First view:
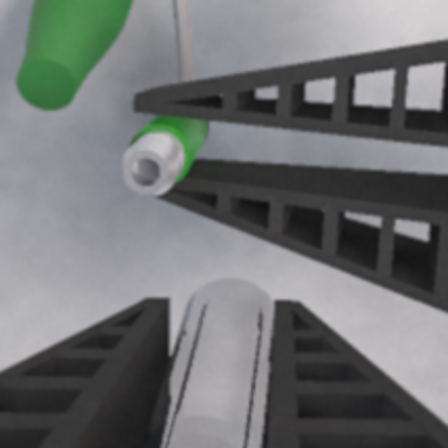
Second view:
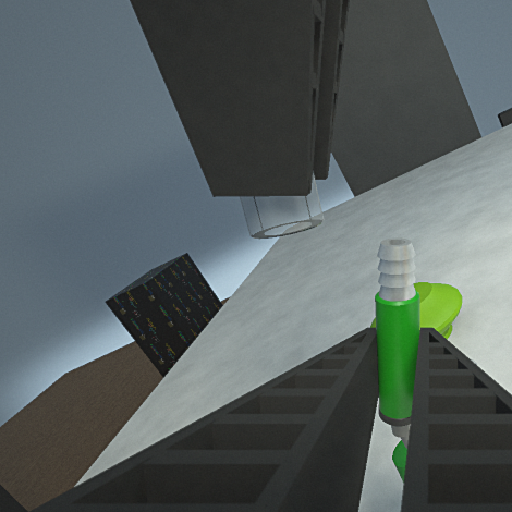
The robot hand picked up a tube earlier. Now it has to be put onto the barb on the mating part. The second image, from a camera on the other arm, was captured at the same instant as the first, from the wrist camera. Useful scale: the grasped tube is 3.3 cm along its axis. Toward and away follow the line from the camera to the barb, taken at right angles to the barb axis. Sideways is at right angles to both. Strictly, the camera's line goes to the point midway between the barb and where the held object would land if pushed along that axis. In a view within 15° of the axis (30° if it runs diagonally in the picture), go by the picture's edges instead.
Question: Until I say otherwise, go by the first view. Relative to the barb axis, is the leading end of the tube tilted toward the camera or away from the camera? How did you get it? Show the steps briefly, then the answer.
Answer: If it were straight, the tube would be seen about 22° from end-on
It's seen about 31° from end-on
Its rear end leans 31 - 22 = 9° away from the camera, so its leading end points toward the camera
Final answer: Toward

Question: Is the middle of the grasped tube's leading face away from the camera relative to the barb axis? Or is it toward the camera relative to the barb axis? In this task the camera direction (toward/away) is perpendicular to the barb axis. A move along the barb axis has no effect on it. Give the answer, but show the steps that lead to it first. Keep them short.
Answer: The first view: leading end at [231, 320], barb at [146, 172]
The second view: leading end at [288, 228], barb at [396, 242]
Let g be the gap along the axis, d the offset away from the first view's camera, and s the offset to the right in the first view
s ≈ 20.8 mm
In the first view it looks 9.7 mm out along the axis: 0.26 g + 0.92 d - 0.29 s = 9.7
In the second view it looks 3.3 mm out along the axis: 0.96 g + 0.11 d - 0.27 s = 3.3
Solving: g = 7.6 mm, d = 15.0 mm
Final answer: Away

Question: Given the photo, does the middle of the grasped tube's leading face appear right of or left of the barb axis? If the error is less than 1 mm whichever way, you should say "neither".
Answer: Right
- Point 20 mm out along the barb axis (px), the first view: [121, 202]
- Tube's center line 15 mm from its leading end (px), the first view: [220, 377]
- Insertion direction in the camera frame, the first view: [0.01, -0.14, 0.99]
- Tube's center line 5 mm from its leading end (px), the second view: [282, 204]
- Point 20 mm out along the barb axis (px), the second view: [394, 158]
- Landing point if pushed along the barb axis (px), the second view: [291, 263]
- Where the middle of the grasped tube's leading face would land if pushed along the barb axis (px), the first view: [234, 302]

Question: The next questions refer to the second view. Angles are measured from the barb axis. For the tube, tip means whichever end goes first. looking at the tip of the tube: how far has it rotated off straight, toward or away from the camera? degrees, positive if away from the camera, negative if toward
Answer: -4°
